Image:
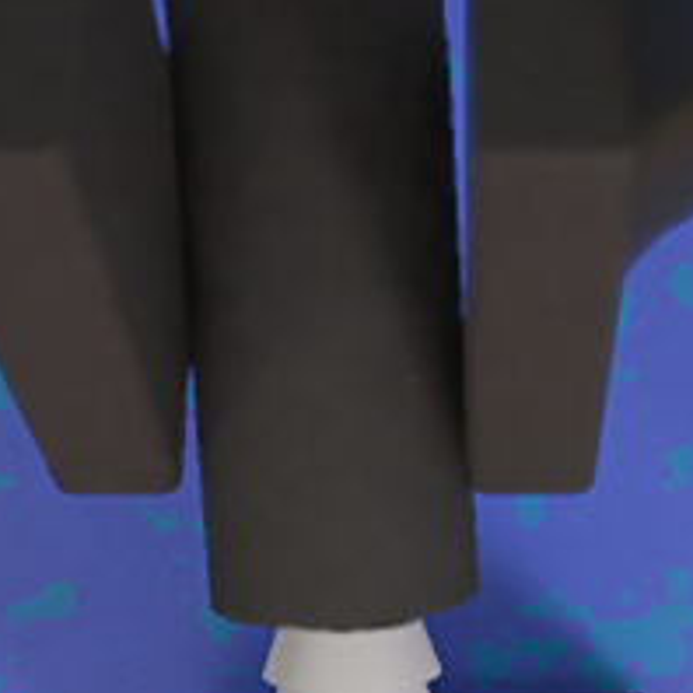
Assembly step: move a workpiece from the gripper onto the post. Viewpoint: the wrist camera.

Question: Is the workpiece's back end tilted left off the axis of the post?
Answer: yes

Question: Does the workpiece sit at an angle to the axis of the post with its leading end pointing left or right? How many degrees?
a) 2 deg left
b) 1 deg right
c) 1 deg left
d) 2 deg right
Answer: d

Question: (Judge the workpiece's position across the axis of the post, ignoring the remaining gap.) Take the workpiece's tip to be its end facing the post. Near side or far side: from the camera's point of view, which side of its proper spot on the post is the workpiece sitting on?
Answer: Near side

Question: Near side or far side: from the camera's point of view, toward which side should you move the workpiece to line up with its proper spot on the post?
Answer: Far side
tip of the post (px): (350, 617)
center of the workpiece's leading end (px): (345, 600)
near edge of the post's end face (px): (351, 632)
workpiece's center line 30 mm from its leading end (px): (308, 48)
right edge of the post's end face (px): (419, 616)
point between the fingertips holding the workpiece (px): (329, 338)
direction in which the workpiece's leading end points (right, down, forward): [0.06, 0.98, 0.17]
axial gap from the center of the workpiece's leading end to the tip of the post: 1.4 mm
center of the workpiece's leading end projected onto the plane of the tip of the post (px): (346, 625)
